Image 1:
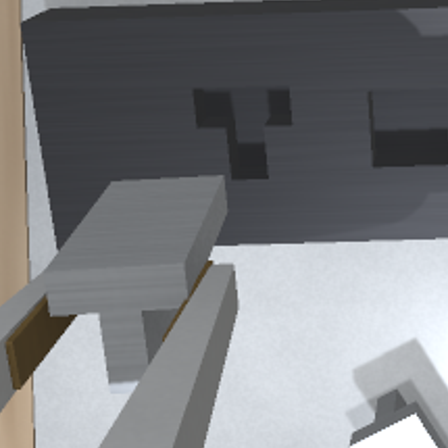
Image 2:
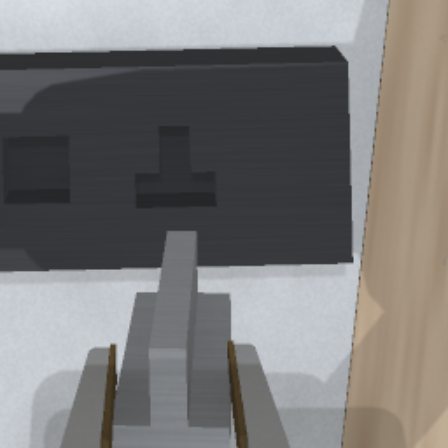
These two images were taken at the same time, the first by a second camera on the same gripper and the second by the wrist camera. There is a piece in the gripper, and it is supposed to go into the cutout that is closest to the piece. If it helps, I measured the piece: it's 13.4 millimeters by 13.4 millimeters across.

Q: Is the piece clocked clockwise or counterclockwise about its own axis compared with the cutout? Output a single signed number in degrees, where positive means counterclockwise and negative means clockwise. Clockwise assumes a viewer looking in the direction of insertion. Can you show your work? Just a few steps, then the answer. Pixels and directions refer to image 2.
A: Across its leading end, its midline runs from [136, 277] to [230, 278]
Matched to the cutout, that would run from [136, 277] to [230, 278]
So it's rolled about 0°
Answer: 0
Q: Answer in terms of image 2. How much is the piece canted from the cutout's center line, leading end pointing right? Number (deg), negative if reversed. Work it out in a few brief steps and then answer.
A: Leading end at [182, 277]
30 mm back along its center line: [169, 406]
If it were straight, that would be at [189, 402]
The difference has a component of 20.5 px left
At about 8.91 px/mm, that's 20.5 / 8.91 = 2.3 mm
Its rear end leans asin(2.3 / 30) = 4° that way, so its leading end points right
Answer: 4
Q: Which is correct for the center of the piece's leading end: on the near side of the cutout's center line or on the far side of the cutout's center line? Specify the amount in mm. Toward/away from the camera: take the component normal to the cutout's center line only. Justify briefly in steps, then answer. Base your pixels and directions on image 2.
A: Image 2: leading end at [182, 277], cutout at [175, 166]
Image 1: leading end at [174, 230], cutout at [245, 134]
Let g be the gap along the axis, d the offset away from image 2's camera, and s the offset to the right in image 2
s ≈ 0.4 mm
In image 2 it looks 15.0 mm out along the axis: 0.33 g + 0.94 d = 15.0
In image 1 it looks 14.7 mm out along the axis: 0.33 g - 0.73 d + 0.6 s = 14.7
Solving: g = 44.5 mm, d = 0.3 mm
Answer: 0.3 mm to the far side
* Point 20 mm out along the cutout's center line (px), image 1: [219, 171]
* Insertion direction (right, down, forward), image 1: [0.01, -0.33, 0.94]
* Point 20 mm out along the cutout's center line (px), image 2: [177, 208]
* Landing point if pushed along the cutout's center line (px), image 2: [177, 167]
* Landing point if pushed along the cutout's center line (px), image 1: [242, 132]
